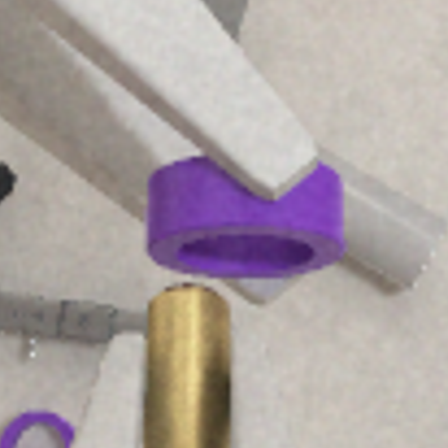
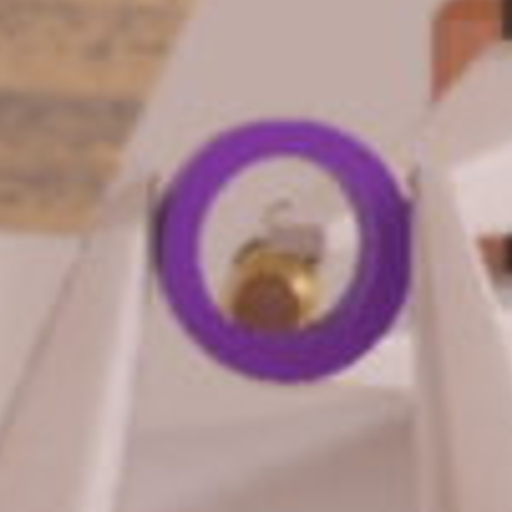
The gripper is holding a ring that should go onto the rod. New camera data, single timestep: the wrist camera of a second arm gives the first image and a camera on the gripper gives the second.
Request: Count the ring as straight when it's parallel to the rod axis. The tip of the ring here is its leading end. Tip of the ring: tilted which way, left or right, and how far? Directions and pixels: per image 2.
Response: 11.7° to the left
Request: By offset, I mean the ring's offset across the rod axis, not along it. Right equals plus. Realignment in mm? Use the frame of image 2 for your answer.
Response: -1 mm
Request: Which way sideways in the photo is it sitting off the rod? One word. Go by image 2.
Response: right
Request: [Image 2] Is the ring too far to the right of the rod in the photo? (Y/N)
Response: Y
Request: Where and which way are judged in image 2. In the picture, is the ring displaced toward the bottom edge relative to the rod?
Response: No
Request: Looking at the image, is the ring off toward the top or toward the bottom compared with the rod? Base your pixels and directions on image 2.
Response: It's off toward the top of the image.
